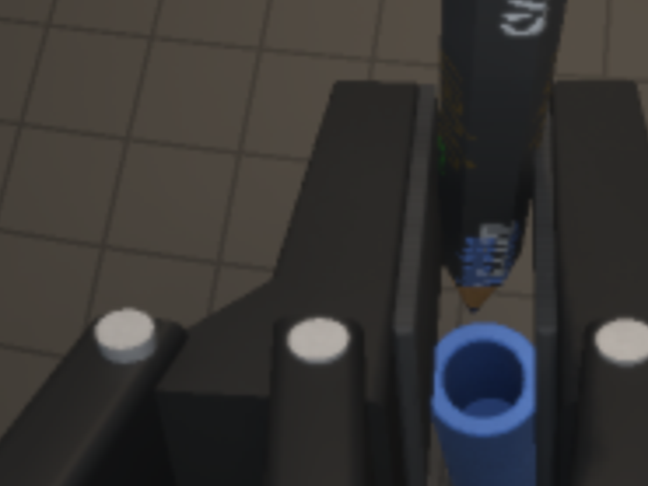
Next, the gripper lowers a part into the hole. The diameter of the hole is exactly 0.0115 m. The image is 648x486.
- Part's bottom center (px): (472, 310)
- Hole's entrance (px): (483, 378)
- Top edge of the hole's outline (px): (483, 340)
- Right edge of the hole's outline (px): (524, 378)
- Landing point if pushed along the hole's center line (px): (479, 358)
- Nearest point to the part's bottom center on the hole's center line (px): (477, 332)
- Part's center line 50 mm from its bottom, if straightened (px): (454, 161)

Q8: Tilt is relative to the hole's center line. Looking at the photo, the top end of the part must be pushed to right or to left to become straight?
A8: left

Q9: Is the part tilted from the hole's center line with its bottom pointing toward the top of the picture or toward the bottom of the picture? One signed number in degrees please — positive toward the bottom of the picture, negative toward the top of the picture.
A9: 0

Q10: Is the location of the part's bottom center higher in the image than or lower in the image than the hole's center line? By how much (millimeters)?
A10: Higher, 3.0 mm

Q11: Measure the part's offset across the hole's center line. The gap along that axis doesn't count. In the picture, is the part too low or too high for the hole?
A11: It's too high in the picture.
